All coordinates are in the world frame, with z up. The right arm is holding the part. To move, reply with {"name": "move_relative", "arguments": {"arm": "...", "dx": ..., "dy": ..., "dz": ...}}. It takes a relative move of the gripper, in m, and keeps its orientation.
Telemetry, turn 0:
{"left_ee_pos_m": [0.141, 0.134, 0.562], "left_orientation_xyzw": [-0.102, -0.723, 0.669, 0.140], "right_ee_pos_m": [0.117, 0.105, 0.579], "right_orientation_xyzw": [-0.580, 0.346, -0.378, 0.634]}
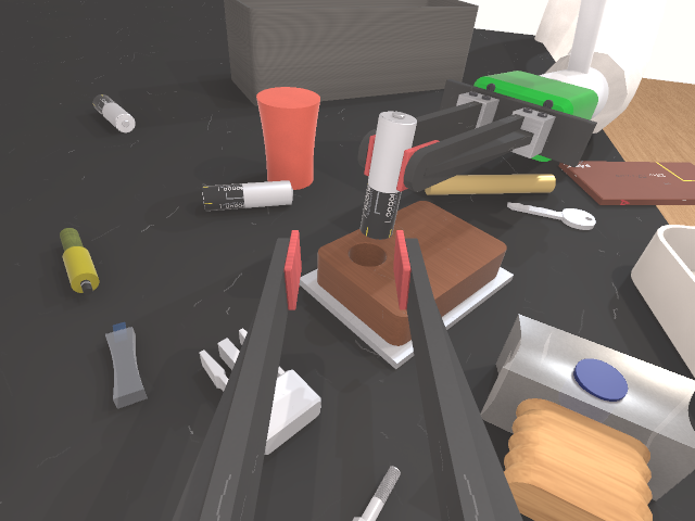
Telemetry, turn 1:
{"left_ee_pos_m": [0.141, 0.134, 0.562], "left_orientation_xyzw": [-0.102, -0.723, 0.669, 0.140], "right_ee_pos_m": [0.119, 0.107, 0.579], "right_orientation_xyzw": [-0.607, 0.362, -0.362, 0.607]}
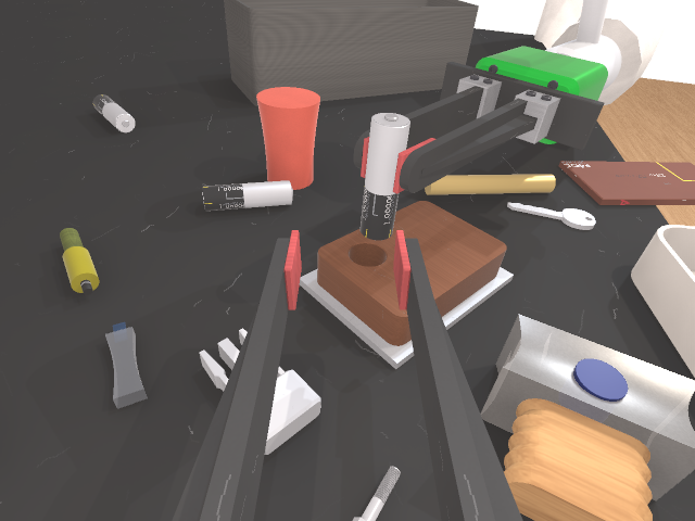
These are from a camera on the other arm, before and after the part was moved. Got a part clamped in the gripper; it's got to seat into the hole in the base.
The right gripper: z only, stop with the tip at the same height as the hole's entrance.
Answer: {"name": "move_relative", "arguments": {"arm": "right", "dx": 0.000, "dy": 0.000, "dz": -0.012}}
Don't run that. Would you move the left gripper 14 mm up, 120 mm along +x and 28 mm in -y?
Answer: {"name": "move_relative", "arguments": {"arm": "left", "dx": 0.120, "dy": -0.028, "dz": 0.014}}
